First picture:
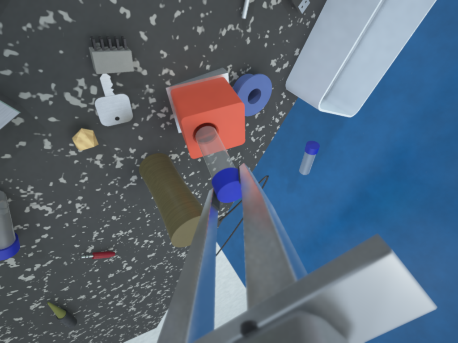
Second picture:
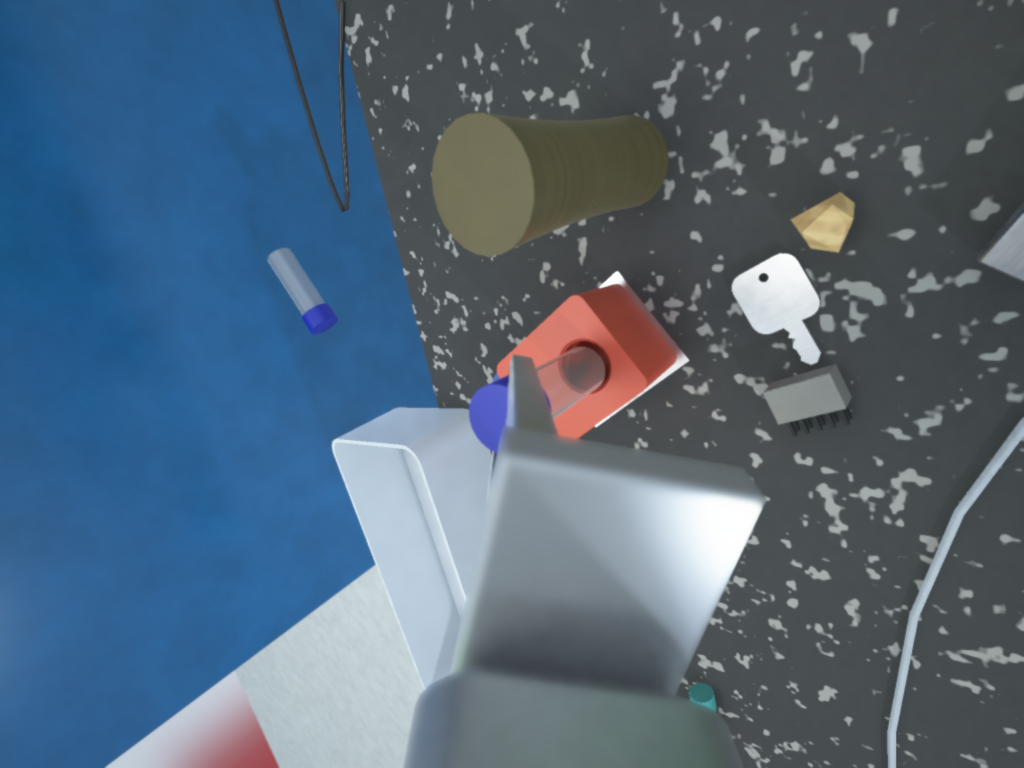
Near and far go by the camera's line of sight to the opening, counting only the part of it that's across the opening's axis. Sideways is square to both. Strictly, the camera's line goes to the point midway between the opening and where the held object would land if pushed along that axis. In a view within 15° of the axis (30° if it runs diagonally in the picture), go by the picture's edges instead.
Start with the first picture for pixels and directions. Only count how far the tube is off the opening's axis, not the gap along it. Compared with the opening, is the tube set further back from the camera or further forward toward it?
Further forward
